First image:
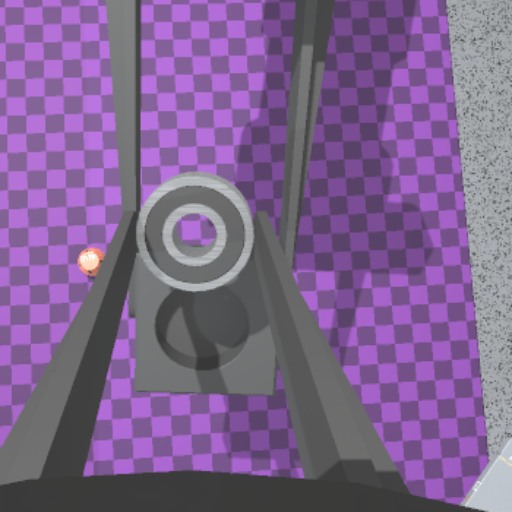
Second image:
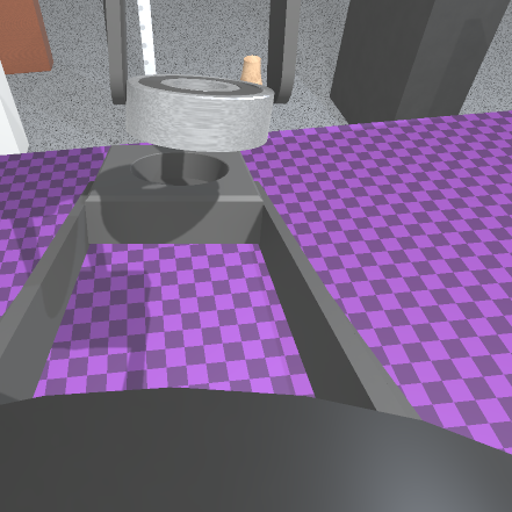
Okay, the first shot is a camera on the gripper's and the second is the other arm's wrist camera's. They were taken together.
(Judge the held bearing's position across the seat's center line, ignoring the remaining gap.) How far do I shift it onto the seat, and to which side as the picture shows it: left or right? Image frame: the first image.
1.1 mm to the right
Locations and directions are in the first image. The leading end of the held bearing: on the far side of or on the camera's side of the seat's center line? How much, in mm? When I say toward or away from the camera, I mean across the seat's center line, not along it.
43.1 mm to the camera's side
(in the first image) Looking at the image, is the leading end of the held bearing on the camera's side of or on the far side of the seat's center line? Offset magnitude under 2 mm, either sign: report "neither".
camera's side
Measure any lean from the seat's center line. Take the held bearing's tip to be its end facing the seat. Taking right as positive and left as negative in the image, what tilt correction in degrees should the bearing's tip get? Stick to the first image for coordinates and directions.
-4°
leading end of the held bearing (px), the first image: (196, 227)
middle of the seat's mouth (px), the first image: (202, 327)
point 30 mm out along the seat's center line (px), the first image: (203, 364)
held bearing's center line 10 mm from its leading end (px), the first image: (194, 234)
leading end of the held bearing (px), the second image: (196, 131)
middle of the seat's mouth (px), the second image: (179, 166)
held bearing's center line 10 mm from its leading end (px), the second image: (199, 88)
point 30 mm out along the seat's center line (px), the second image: (179, 80)
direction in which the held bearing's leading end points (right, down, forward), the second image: [-0.07, 0.92, 0.39]
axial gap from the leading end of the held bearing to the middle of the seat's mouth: 24.6 mm
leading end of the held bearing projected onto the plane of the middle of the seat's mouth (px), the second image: (194, 221)
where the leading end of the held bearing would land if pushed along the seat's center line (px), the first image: (196, 212)
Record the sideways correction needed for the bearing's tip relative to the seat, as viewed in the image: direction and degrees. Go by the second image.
Right, 4°
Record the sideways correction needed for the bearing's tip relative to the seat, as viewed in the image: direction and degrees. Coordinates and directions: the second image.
Right, 4°
